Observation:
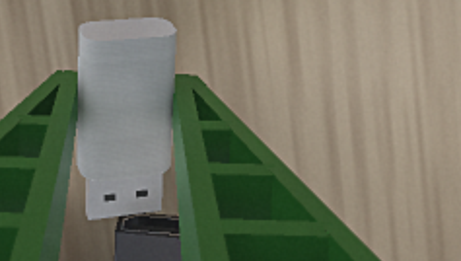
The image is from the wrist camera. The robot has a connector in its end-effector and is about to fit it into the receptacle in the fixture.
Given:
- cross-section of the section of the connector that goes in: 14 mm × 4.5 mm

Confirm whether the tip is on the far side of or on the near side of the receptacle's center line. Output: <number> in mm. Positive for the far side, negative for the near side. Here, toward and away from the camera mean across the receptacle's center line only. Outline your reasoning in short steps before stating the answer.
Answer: Tip at (122, 209), receptacle at (162, 225)
Gap along the axis ≈ 2.0 mm
Pushed straight in, it lands at (121, 219)
Its miss has a component of 4.1 px to the far side
Scale that way ≈ 2.96 px/mm
Offset = 4.1 / 2.96 = 1.4 mm
=> 1.4
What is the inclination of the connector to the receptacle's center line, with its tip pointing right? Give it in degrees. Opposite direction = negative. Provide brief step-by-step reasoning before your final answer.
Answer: Tip at (122, 209)
30 mm back along its center line: (126, 60)
If it were straight, that would be at (127, 58)
The difference has a component of 0.7 px left
At about 5.52 px/mm, that's 0.7 / 5.52 = 0.1 mm
Its back end leans asin(0.1 / 30) = 0° that way
=> 0
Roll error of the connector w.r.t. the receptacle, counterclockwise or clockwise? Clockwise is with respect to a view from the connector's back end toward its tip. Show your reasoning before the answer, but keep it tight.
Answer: Across its tip, its midline runs from (85, 214) to (157, 204)
Matched to the receptacle, that would run from (85, 206) to (159, 212)
So it's rolled about 22° counterclockwise
=> counterclockwise
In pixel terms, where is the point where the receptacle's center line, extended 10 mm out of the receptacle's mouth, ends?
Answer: (164, 175)
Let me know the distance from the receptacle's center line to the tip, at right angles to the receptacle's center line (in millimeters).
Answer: 7.7 mm
